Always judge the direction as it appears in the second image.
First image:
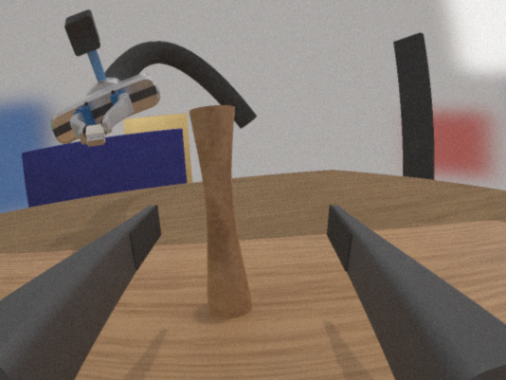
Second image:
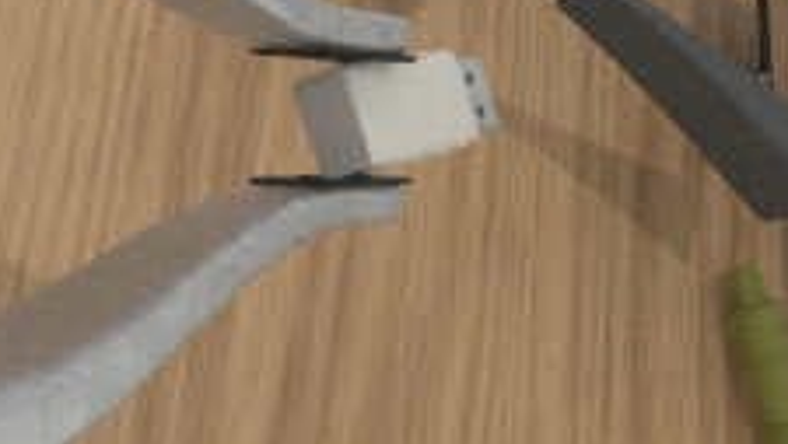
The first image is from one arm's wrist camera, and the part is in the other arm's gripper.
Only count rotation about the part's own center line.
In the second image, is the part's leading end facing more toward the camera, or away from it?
Away

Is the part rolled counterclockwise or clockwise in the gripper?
Counterclockwise
